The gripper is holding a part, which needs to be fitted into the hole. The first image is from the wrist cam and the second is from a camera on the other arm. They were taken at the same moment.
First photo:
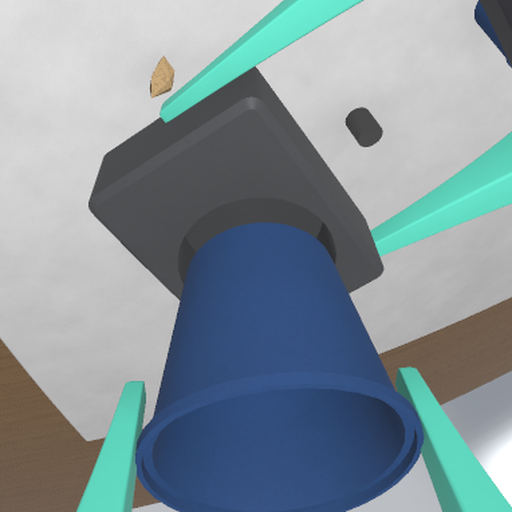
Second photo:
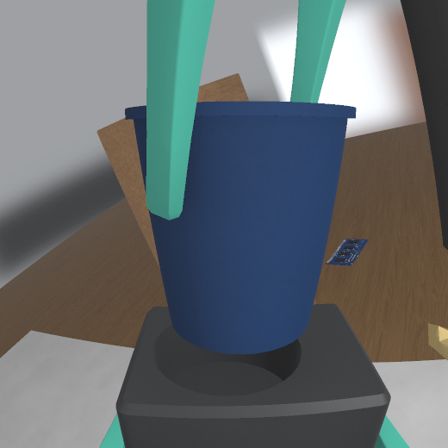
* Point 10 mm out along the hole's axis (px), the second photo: (227, 311)
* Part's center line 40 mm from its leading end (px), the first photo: (278, 443)
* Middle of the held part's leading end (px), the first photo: (260, 282)
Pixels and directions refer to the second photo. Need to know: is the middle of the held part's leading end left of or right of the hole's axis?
Right
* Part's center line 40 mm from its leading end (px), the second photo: (240, 131)
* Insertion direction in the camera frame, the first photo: [-0.04, -0.42, 0.91]
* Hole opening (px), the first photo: (257, 263)
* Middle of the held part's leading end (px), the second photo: (240, 314)
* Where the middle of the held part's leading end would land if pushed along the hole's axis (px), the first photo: (257, 251)
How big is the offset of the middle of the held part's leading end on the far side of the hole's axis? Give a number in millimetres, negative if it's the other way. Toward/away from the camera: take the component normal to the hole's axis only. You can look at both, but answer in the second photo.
-1.8
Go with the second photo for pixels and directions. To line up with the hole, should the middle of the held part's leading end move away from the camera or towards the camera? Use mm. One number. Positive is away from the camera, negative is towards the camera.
+1.8
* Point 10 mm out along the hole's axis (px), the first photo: (260, 293)
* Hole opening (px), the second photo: (227, 346)
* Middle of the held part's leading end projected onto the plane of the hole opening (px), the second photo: (239, 351)
